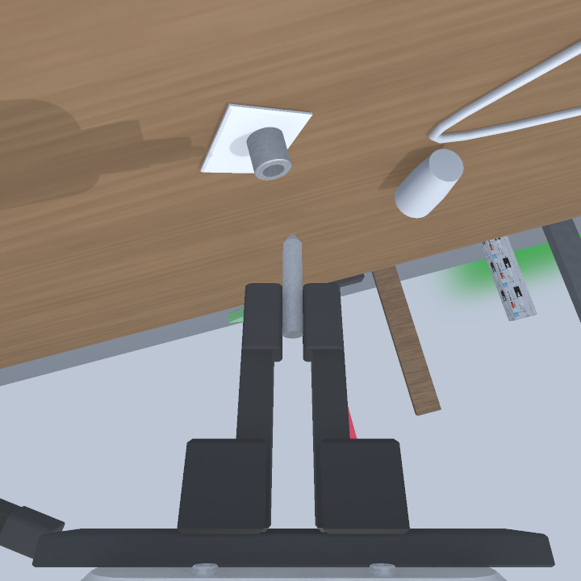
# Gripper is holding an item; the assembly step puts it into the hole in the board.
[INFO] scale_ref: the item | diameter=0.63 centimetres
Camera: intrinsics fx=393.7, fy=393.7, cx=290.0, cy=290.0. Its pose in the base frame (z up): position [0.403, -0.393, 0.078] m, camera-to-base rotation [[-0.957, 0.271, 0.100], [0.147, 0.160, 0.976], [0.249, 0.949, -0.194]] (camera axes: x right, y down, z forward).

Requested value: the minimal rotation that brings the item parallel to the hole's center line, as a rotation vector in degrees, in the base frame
[-19, -11, 0]
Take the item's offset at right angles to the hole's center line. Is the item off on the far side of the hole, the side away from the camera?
No
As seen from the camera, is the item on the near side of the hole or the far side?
near
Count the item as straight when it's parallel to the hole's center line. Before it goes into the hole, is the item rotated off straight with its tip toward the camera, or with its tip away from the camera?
It's rotated with its tip away from the camera.
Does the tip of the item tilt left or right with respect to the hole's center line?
Right
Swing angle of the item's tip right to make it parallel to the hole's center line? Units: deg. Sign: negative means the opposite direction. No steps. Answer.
-12
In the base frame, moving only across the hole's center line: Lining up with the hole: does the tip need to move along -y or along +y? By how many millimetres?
+y, 3 mm
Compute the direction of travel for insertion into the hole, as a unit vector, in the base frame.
[0.00, 0.00, -1.00]
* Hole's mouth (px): [273, 170]
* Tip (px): [292, 235]
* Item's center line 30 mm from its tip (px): [292, 315]
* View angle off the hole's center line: 62°
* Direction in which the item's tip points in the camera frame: [0.00, -0.88, 0.47]
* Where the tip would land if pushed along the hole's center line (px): [273, 166]
